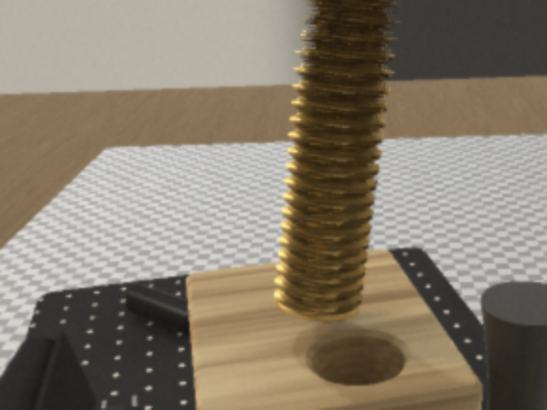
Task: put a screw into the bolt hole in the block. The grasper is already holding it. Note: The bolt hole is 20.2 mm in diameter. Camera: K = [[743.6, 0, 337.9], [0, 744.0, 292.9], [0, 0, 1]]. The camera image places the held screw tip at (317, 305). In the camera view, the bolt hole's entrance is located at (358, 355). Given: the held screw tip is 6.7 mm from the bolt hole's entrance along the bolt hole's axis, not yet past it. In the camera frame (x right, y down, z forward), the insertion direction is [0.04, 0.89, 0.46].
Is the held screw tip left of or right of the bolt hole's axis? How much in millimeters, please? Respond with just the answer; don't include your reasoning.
8.5 mm left
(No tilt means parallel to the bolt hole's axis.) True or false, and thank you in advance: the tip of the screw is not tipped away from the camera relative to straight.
True
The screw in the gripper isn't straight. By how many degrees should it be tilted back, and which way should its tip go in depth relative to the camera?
6°, tip away from the camera
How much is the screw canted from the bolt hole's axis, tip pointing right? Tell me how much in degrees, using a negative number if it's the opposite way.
-9
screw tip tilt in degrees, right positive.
-9
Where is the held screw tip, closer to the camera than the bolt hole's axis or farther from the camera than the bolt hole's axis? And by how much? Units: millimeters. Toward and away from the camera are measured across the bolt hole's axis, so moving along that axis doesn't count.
10.9 mm farther
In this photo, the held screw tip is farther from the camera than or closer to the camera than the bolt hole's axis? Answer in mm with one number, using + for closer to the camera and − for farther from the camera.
-10.9
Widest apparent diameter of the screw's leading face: 81 px
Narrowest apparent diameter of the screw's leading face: 31 px
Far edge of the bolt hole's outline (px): (356, 331)
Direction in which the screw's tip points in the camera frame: [-0.12, 0.93, 0.36]
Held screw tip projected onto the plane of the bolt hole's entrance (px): (318, 331)
